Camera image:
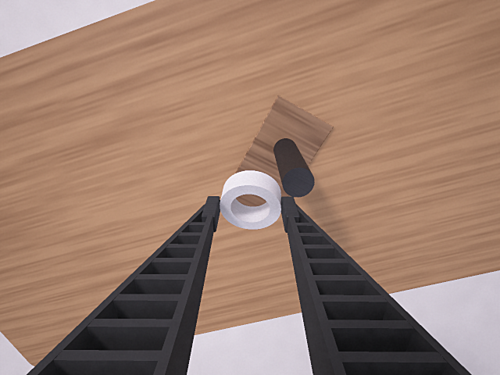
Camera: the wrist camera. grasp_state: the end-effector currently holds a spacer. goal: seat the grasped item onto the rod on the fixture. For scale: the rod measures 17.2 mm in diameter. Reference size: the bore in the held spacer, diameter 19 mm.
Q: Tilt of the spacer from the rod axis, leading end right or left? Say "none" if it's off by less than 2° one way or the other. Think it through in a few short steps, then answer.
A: Leading end at (251, 193)
10 mm back along its center line: (250, 207)
If it were straight, that would be at (252, 202)
The difference has a component of 2.8 px left
At about 2.06 px/mm, that's 2.8 / 2.06 = 1.4 mm
Its rear end leans asin(1.4 / 10) = 8° that way, so its leading end points right
Answer: Right

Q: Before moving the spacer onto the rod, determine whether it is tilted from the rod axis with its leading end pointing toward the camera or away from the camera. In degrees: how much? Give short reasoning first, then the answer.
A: Leading end at (251, 193)
10 mm back along its center line: (250, 207)
If it were straight, that would be at (252, 202)
The difference has a component of 4.8 px away from the camera
At about 1.86 px/mm, that's 4.8 / 1.86 = 2.6 mm
Its rear end leans asin(2.6 / 10) = 15° that way, so its leading end points toward the camera
Answer: 15° toward
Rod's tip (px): (298, 182)
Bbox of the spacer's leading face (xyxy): [223, 170, 280, 213]
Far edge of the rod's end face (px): (300, 197)
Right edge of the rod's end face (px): (314, 179)
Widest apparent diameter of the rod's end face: 33 px
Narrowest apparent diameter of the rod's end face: 29 px
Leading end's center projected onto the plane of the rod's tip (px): (251, 188)
